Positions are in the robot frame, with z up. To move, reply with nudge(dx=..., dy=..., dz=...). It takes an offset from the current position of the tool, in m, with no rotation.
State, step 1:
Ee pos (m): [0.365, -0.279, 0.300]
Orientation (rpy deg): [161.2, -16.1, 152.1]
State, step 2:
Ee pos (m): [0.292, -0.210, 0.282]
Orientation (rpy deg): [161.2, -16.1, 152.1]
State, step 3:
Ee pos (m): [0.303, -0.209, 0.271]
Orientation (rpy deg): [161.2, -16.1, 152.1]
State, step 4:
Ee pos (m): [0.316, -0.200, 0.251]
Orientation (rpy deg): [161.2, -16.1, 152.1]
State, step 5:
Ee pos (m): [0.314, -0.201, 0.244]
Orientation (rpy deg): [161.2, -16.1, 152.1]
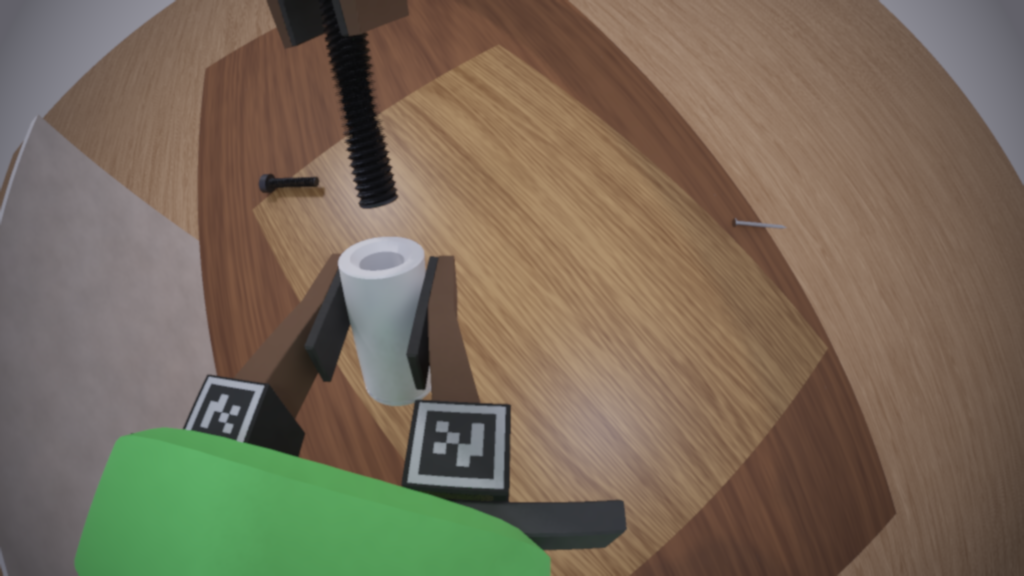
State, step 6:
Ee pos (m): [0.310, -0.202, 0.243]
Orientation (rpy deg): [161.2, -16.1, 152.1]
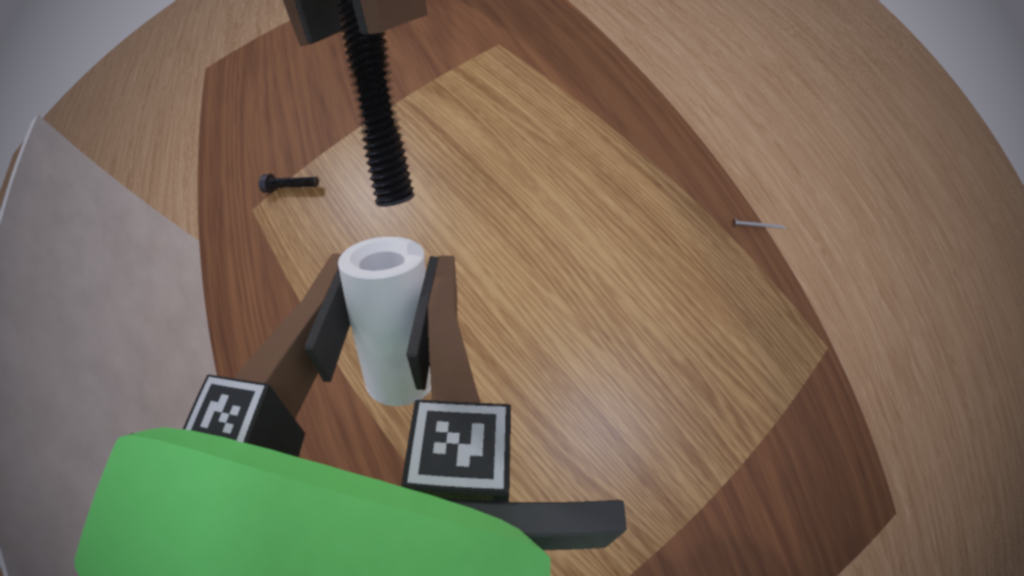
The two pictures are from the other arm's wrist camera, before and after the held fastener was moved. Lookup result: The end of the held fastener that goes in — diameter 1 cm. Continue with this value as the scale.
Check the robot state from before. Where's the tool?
[0.310, -0.202, 0.243]

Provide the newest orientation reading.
[161.2, -16.1, 152.1]
